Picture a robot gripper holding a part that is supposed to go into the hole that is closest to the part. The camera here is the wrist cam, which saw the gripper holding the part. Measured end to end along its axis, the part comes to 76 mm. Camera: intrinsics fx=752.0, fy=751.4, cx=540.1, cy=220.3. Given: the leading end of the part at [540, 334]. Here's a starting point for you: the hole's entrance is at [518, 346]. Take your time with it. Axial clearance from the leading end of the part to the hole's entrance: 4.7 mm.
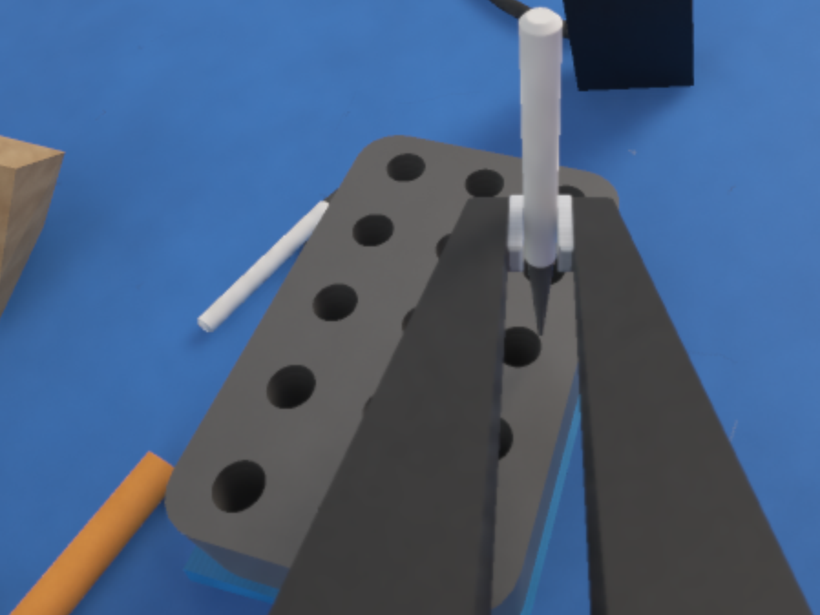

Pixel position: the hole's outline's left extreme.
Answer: [494, 347]
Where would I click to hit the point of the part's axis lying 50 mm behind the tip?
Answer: [540, 160]
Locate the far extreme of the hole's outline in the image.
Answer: [517, 326]
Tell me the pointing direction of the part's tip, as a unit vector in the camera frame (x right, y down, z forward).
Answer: [0.00, 0.65, 0.76]
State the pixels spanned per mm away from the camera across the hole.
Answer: 4.2
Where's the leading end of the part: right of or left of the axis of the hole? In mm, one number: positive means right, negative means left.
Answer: +4.7
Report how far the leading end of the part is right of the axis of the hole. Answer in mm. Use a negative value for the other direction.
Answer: +4.7
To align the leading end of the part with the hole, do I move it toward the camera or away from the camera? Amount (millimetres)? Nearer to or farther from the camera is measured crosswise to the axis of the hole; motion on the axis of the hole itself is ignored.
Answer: Toward, 0.1 mm
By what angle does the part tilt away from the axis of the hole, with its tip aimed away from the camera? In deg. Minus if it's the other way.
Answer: -1.5
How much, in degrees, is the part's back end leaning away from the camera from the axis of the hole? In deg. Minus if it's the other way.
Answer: +1.5
